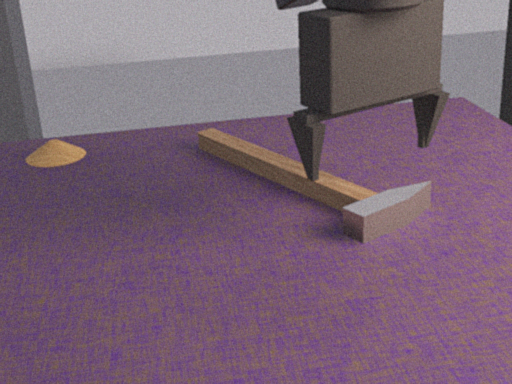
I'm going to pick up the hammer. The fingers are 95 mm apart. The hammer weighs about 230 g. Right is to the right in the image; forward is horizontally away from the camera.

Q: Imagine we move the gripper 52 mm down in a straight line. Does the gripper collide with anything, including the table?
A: Yes
